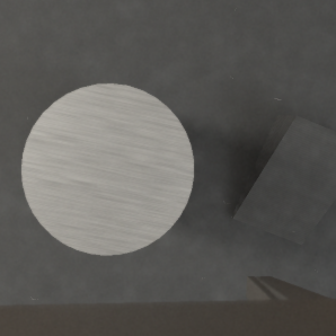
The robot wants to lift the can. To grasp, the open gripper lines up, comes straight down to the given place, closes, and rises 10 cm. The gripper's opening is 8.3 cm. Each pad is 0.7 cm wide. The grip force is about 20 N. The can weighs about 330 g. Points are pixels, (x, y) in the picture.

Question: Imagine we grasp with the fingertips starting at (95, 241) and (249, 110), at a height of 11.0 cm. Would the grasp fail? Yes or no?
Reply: Yes
